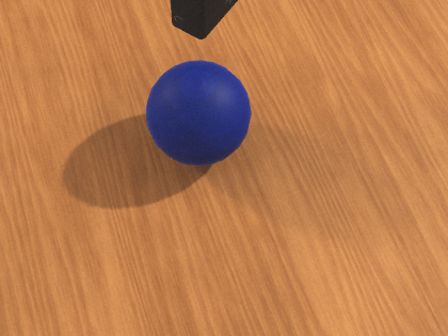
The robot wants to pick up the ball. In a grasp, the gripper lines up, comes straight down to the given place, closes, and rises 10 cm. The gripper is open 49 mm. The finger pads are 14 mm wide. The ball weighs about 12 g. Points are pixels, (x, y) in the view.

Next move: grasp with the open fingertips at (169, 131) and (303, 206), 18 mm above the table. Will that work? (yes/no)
no
